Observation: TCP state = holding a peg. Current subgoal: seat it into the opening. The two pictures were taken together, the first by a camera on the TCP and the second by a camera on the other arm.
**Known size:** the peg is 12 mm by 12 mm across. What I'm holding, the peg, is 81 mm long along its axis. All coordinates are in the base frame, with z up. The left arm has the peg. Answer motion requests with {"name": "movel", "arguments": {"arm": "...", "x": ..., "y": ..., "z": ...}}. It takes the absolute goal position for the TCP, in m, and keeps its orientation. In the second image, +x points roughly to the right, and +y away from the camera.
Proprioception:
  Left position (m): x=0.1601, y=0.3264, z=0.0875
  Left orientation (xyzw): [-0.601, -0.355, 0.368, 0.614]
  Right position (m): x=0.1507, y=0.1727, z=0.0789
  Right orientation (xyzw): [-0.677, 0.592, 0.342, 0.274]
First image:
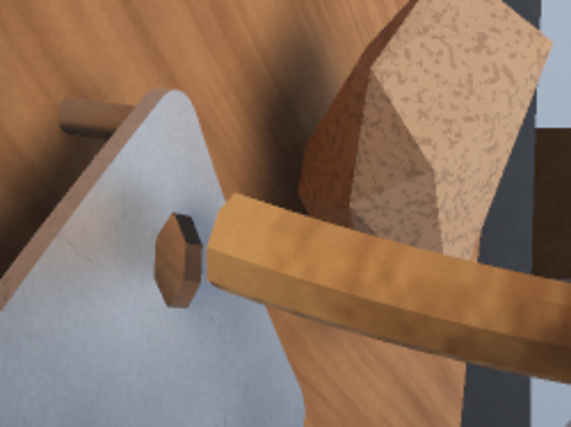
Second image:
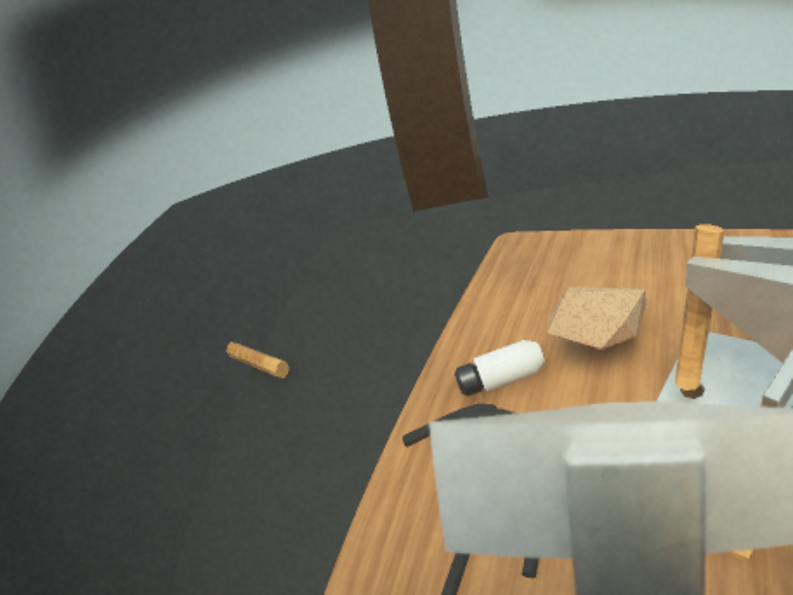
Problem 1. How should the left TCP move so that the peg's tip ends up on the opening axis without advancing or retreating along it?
{"name": "movel", "arguments": {"arm": "left", "x": 0.1631, "y": 0.3282, "z": 0.0875}}
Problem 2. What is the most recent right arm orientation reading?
[-0.677, 0.592, 0.342, 0.274]
